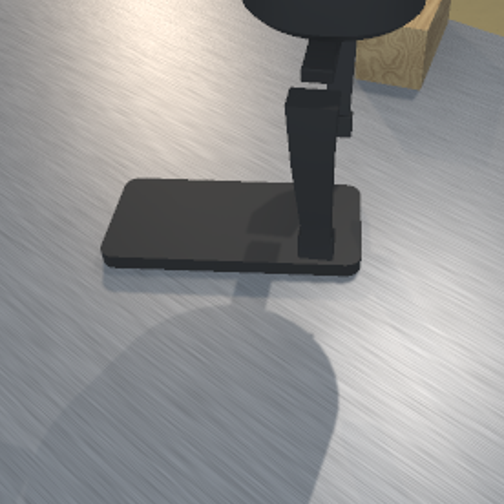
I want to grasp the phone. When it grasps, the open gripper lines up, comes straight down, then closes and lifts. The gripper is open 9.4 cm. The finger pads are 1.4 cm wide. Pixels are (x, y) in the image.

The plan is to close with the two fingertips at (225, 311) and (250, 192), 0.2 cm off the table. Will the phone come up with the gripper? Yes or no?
No
